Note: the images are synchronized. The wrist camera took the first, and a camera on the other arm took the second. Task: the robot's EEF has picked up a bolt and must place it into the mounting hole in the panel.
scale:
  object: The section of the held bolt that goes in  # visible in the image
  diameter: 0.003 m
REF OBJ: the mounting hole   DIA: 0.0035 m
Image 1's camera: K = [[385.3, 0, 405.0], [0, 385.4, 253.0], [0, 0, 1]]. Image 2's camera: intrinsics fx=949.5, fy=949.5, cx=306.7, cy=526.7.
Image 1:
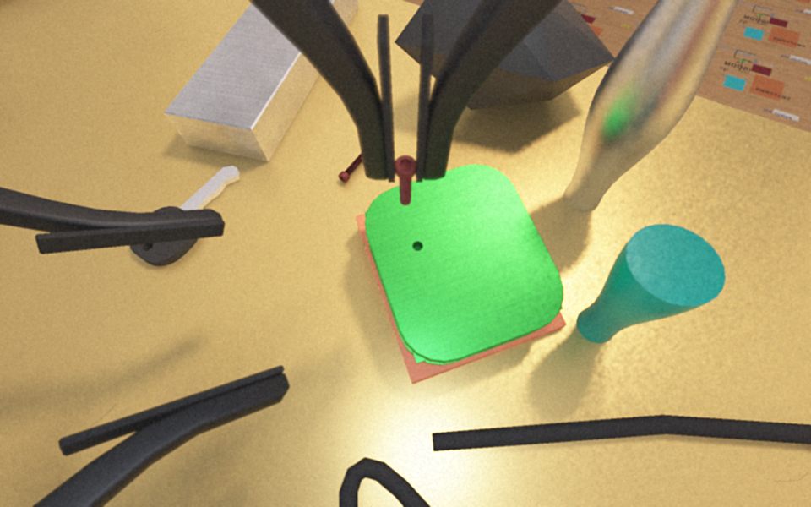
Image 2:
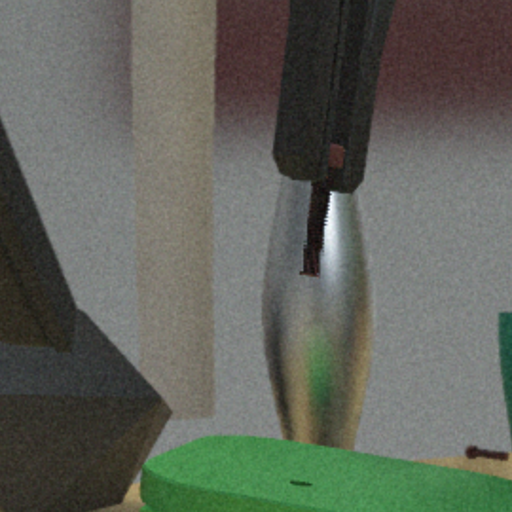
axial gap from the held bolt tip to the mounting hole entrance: 29 mm
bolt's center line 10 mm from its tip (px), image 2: x=320, y=198
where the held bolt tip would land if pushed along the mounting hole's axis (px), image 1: x=405, y=243
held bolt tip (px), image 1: x=405, y=200

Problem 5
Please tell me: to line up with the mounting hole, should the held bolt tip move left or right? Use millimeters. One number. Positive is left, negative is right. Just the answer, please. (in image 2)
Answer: -3

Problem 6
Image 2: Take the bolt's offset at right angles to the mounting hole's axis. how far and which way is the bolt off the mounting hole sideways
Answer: 3 mm left

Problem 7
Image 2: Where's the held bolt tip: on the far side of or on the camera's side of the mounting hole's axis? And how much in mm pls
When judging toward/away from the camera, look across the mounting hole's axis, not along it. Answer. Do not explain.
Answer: 3 mm to the camera's side
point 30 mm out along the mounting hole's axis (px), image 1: x=421, y=202
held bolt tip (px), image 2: x=309, y=276
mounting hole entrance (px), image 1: x=417, y=246
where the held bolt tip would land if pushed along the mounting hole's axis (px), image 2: x=281, y=485
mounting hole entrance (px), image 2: x=300, y=483
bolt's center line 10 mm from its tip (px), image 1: x=405, y=180
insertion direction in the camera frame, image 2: [-0.14, 0.96, 0.24]
